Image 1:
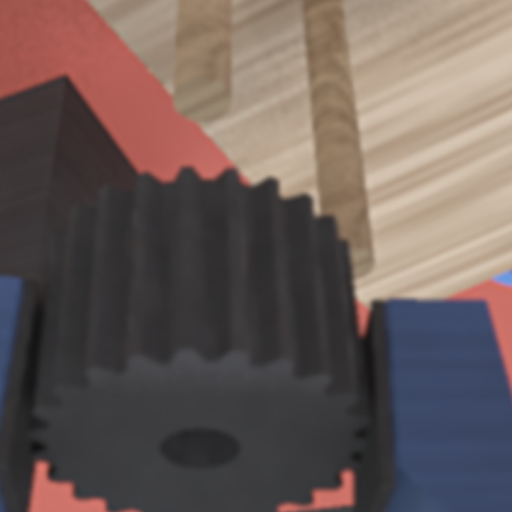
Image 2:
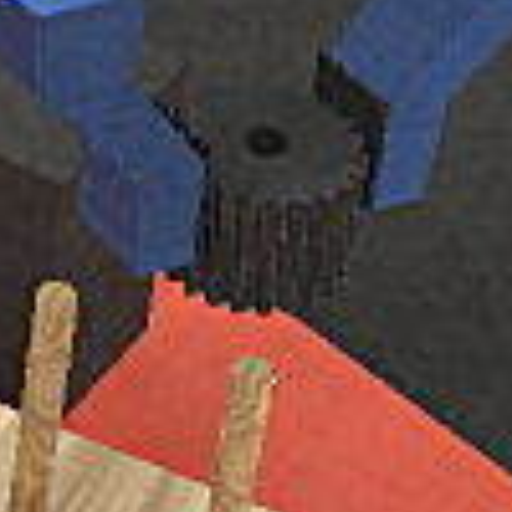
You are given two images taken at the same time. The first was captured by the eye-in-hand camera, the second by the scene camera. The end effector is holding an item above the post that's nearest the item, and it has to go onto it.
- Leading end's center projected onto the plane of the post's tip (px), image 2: [231, 346]
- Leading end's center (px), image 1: [199, 272]
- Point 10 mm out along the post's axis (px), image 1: [200, 174]
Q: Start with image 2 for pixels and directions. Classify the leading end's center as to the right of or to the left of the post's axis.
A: Left
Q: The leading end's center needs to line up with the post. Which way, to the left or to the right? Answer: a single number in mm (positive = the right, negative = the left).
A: 3.5
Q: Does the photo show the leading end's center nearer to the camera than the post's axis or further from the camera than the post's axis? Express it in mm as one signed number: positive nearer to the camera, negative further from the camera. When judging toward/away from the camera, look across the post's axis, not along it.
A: -3.9
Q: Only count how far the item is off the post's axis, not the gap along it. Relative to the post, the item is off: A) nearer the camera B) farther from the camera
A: B
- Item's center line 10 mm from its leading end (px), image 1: [199, 363]
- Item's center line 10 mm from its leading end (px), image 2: [257, 191]
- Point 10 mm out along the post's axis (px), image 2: [264, 313]
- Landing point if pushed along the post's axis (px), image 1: [202, 139]
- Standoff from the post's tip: 17.0 mm
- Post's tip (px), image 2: [253, 369]
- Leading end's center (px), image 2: [248, 249]
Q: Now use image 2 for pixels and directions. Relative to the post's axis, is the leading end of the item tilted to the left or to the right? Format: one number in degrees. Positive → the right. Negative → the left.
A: 1
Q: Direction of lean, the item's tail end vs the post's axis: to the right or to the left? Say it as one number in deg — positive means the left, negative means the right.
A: 1
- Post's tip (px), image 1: [202, 100]
